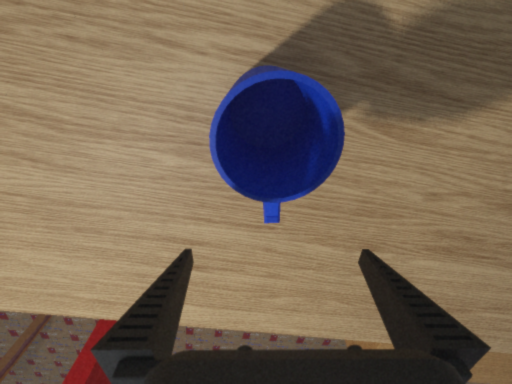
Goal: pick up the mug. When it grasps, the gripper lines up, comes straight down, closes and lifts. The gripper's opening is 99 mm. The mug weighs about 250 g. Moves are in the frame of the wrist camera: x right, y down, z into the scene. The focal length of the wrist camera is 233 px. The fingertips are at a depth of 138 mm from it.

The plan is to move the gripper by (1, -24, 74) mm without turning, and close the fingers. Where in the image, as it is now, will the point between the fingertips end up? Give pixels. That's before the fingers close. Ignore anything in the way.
(270, 207)

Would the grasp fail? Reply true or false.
false
